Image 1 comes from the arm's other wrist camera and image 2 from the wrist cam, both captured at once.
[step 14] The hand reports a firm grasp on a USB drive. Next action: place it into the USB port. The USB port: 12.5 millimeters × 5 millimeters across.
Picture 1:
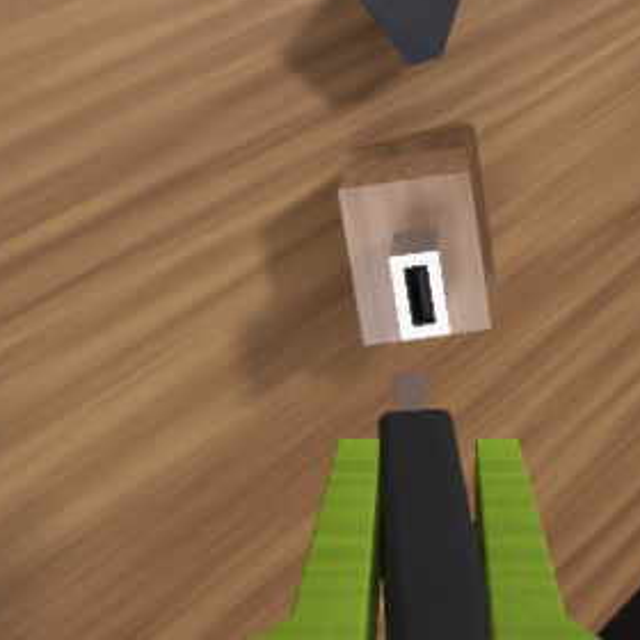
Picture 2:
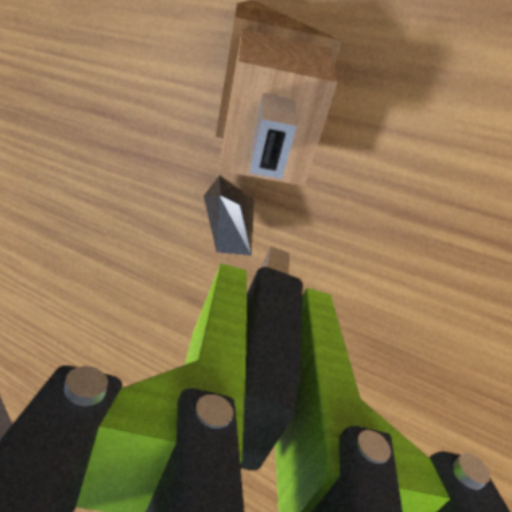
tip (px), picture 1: (407, 407)
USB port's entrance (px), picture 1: (419, 295)
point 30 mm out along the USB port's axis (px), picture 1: (414, 369)
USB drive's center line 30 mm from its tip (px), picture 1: (429, 588)
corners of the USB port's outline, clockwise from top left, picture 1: (402, 267), (427, 263), (437, 324), (411, 327)
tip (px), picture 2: (270, 270)
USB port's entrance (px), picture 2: (272, 150)
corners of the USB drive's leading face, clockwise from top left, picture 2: (270, 245), (290, 252), (270, 294), (251, 287)
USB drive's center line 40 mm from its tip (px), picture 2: (252, 417)
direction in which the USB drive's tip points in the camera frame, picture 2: [0.08, -0.58, 0.81]
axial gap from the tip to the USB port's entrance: 45 mm
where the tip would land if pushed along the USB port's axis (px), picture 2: (271, 157)
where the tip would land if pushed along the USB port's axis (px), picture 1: (417, 285)
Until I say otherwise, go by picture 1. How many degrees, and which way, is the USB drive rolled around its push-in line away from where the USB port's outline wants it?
8° clockwise.
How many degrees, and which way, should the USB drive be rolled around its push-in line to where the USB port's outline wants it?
8° counterclockwise.
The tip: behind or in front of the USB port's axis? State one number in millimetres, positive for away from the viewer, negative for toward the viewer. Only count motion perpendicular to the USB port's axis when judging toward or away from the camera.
-2
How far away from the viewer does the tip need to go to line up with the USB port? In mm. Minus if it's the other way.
2
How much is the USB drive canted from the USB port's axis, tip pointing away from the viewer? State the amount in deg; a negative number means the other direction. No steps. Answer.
-7
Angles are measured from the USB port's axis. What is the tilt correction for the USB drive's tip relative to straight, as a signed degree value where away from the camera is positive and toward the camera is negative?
+7°
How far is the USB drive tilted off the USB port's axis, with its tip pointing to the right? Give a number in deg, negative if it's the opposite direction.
-7
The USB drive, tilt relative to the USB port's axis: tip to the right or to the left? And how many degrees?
left, 7 degrees
